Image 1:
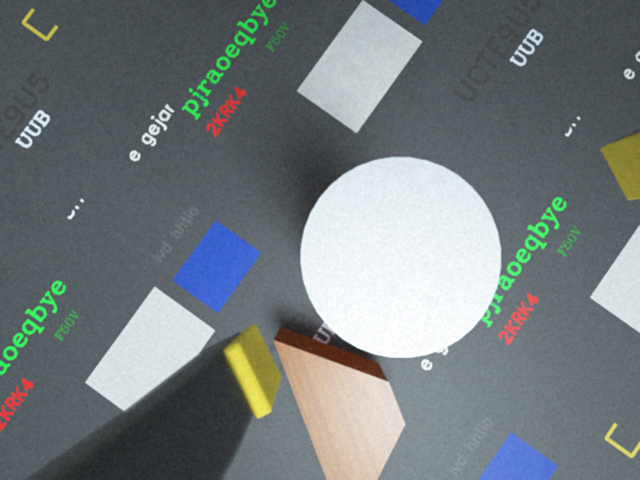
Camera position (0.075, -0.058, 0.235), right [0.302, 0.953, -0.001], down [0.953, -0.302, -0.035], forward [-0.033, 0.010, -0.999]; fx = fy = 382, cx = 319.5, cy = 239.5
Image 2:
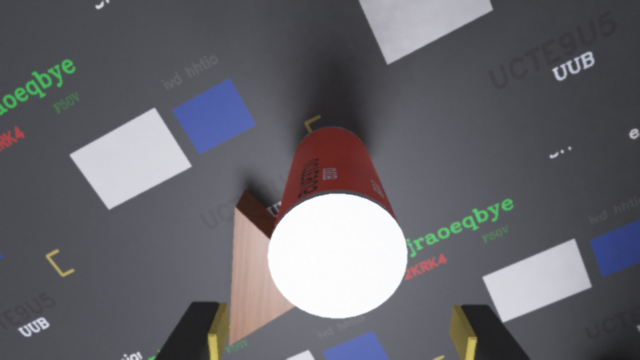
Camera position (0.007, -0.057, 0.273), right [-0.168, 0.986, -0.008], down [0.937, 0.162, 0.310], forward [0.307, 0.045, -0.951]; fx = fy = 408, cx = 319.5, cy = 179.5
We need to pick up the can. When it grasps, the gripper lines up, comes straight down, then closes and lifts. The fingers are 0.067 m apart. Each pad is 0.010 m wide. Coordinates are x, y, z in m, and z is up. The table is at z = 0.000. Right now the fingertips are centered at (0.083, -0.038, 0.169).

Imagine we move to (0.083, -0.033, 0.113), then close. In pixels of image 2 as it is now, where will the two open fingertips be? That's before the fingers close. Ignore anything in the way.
(269, 238) and (424, 239)

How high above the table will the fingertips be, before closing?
0.113 m

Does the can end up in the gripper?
Yes.
